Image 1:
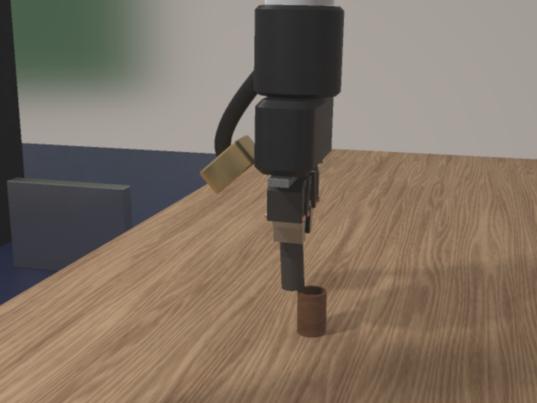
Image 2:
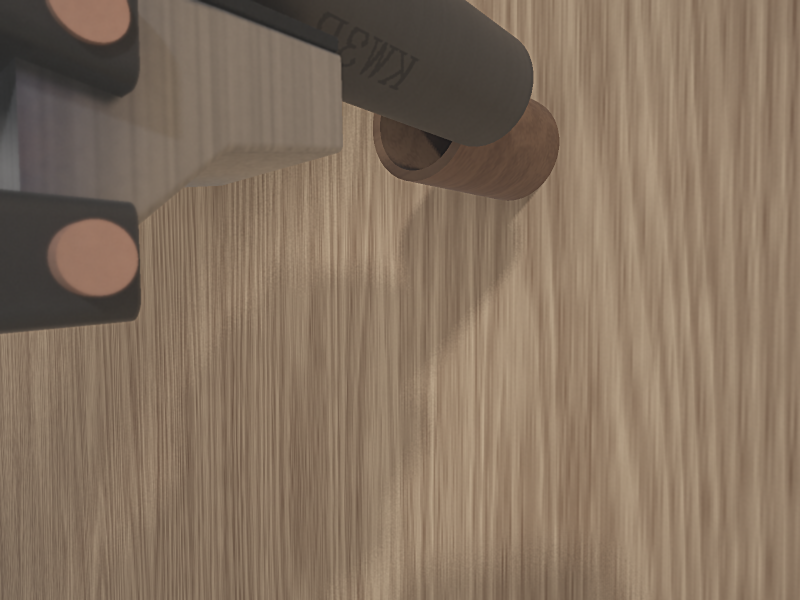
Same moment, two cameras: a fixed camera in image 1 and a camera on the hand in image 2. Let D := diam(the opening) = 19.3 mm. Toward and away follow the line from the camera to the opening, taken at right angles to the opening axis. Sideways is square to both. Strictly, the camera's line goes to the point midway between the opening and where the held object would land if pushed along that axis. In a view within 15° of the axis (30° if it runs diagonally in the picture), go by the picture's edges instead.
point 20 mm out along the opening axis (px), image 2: [337, 90]
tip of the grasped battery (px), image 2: [483, 90]
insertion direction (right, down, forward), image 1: [0.00, 0.97, 0.24]

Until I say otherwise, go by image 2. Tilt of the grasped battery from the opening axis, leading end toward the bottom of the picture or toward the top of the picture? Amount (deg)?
1° down

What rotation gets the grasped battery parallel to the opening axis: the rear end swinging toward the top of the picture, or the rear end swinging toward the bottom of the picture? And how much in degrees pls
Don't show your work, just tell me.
1° down
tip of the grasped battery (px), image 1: [293, 287]
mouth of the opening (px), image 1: [312, 290]
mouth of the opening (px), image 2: [417, 117]
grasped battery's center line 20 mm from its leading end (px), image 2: [409, 51]
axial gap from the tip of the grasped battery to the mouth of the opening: 1.6 mm

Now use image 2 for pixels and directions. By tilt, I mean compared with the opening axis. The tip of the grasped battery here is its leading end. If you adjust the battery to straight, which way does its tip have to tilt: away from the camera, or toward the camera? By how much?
Toward the camera, 2 degrees

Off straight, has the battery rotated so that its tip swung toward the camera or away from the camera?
Away from the camera

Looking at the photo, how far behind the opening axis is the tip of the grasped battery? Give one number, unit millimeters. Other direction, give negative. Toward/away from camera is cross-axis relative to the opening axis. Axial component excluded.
-13.0

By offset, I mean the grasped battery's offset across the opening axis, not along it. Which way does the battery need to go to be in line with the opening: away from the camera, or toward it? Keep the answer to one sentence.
It needs to go away from the camera.
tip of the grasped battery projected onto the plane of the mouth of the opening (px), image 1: [293, 289]
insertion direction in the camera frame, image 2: [0.66, -0.03, 0.75]
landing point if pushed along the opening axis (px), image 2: [488, 93]
